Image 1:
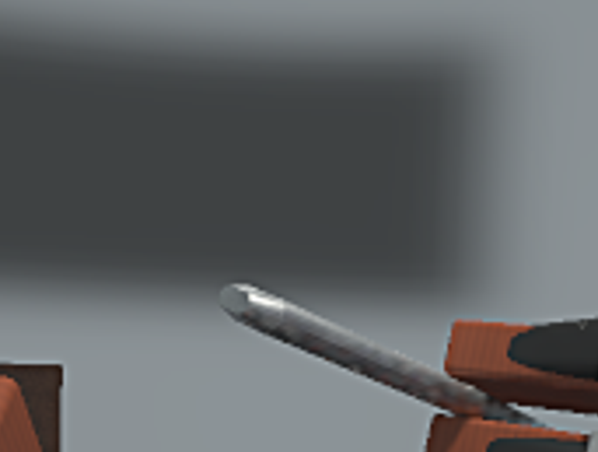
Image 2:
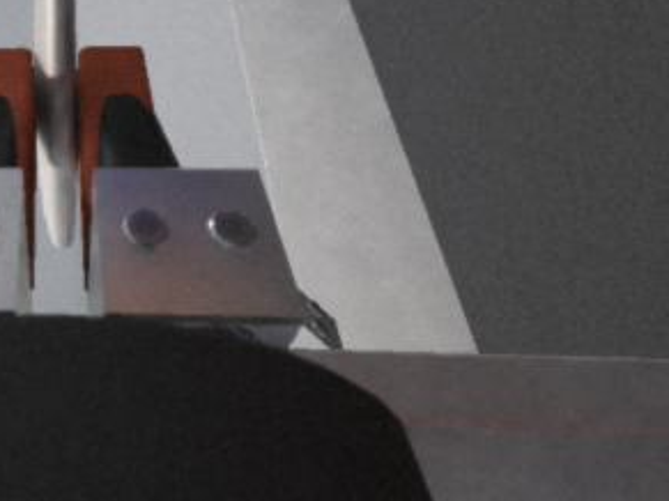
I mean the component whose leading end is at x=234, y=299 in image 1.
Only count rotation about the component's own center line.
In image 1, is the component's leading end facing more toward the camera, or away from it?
toward

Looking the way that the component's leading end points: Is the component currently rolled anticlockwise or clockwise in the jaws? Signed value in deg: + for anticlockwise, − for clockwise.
16

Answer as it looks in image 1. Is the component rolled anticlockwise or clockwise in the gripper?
clockwise

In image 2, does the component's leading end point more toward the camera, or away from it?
away
